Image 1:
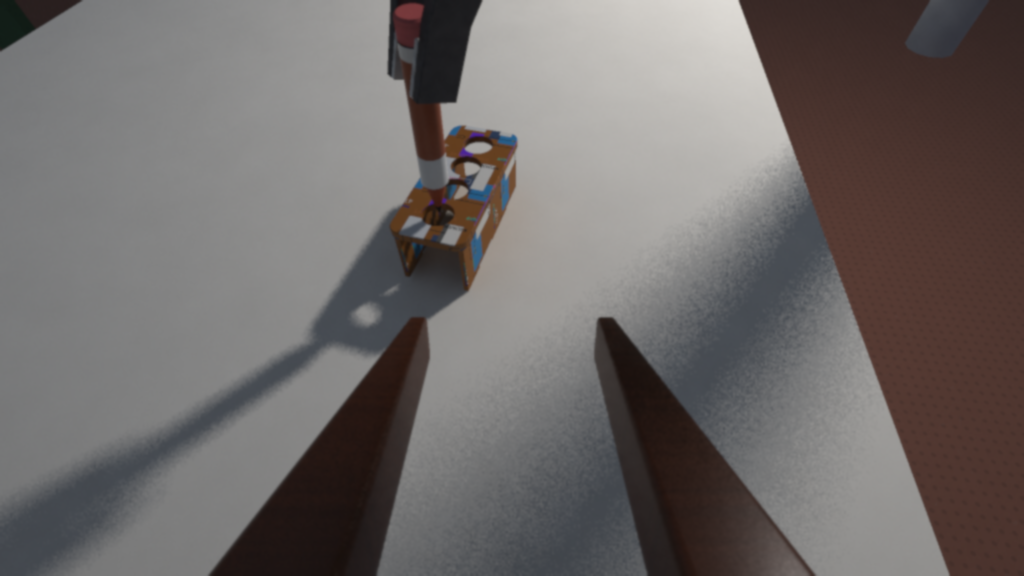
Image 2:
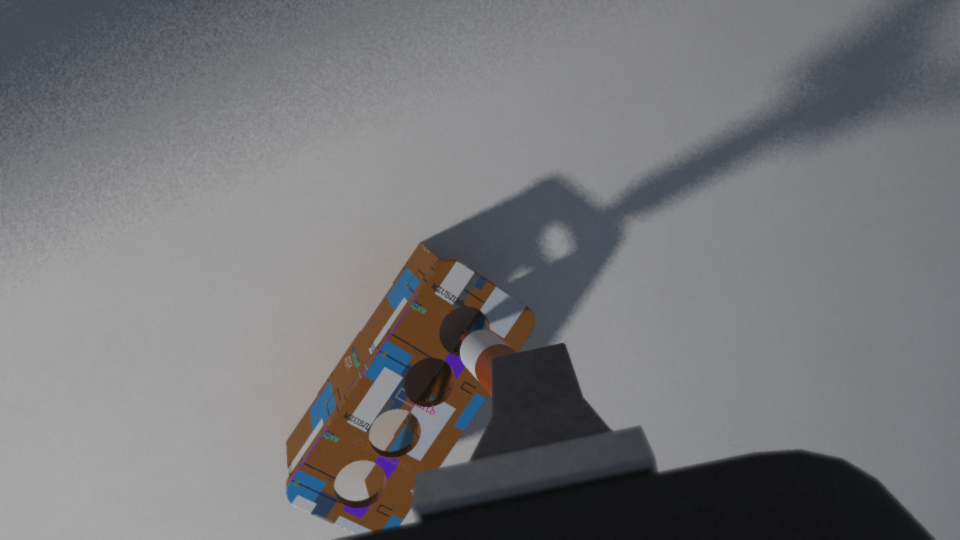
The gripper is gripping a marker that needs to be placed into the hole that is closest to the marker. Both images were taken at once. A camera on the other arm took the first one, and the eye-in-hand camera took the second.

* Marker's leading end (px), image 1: (439, 211)
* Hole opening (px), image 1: (437, 214)
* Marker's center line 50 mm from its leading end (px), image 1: (428, 134)
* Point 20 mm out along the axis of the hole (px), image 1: (432, 185)
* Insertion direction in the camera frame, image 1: [0.01, 0.62, 0.78]
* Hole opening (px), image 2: (464, 331)
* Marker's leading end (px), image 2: (463, 333)
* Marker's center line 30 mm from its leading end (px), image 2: (487, 357)
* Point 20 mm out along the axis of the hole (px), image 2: (481, 350)
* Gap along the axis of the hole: 1.4 mm
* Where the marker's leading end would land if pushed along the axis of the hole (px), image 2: (462, 332)
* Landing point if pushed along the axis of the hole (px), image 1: (439, 213)
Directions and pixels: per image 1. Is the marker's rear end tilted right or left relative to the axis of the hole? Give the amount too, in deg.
Right, 1 deg
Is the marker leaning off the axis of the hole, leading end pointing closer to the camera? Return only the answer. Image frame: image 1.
No
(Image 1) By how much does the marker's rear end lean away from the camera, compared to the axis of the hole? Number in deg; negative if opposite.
-4
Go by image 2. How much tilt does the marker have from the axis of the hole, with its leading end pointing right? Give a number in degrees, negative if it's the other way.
1
